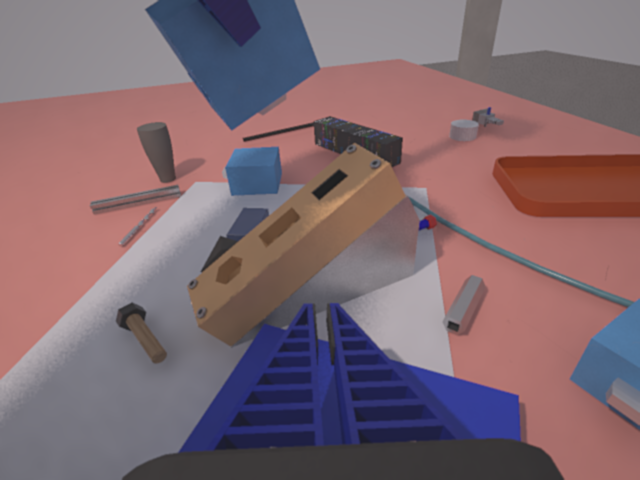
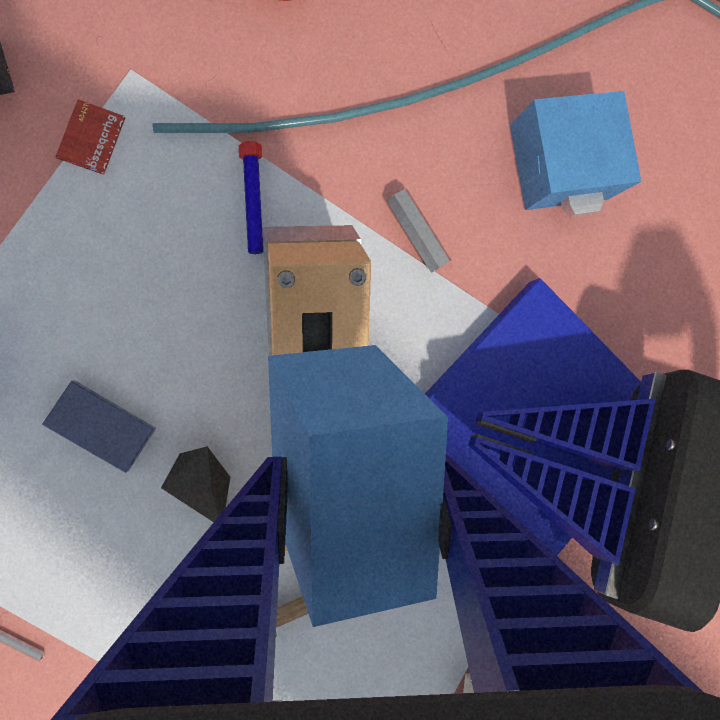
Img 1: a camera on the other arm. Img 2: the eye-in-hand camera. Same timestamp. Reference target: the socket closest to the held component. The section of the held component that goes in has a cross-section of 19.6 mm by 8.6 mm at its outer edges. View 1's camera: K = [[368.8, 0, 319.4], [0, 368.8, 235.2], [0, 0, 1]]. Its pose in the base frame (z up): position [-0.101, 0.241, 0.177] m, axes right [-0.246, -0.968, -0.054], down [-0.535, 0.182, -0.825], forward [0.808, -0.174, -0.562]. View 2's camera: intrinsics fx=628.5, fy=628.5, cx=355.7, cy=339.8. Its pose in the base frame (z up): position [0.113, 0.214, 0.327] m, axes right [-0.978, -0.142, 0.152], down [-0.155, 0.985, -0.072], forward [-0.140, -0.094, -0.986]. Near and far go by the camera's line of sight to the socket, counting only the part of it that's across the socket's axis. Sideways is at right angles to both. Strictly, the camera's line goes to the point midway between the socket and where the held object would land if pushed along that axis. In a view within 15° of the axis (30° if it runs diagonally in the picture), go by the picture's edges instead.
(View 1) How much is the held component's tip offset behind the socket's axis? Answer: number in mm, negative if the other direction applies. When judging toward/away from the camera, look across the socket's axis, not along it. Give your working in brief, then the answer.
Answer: View 1: tip at (272,105), socket at (329,184)
View 2: tip at (316,415), socket at (317,339)
Let g be the gap along the axis, d the offset away from view 1's camera, and s the offset to the right in view 1
s ≈ -1.2 mm
In view 1 it looks 49.8 mm out along the axis: 0.82 g + 0.58 d = 49.8
In view 2 it looks -6.3 mm across the axis (right is positive): -0.93 d + 0.37 s = -6.3
Solving: g = 56.3 mm, d = 6.3 mm
Final answer: 6.3

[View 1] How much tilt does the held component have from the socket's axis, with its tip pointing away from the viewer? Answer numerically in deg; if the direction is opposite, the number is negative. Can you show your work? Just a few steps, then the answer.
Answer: Tip at (272,105)
20 mm back along its center line: (253,70)
If it were straight, that would be at (248,71)
The difference has a component of 1.6 px toward the viewer
At about 0.63 px/mm, that's 1.6 / 0.63 = 2.5 mm
Its tail end leans asin(2.5 / 20) = 7° that way, so its tip points away from the viewer
Final answer: 7

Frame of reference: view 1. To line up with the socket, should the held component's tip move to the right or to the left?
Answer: Right

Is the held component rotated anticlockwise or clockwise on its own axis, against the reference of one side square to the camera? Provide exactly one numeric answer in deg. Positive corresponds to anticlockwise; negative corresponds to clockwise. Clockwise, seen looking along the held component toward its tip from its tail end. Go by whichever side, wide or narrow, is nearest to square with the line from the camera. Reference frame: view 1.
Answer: 11

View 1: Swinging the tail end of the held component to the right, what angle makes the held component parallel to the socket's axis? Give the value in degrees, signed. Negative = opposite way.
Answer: -6

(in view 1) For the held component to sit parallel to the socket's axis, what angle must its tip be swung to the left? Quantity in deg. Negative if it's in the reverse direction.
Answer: -6
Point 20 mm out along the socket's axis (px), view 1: (312,160)
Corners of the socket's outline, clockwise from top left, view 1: (311,192), (338,169), (347,175), (319,199)
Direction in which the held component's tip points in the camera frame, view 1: [0.34, 0.57, 0.75]
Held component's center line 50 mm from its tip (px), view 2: (366,503)
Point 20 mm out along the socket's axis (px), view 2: (323,361)
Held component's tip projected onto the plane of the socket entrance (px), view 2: (301,340)
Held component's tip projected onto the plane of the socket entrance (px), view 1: (324,180)

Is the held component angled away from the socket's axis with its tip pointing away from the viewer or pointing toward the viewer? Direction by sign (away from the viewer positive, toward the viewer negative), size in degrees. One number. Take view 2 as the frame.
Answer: 4

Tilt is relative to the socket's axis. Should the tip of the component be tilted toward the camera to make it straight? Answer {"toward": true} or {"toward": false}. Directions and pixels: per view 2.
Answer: {"toward": true}

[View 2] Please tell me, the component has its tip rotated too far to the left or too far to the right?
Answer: Too far to the left.
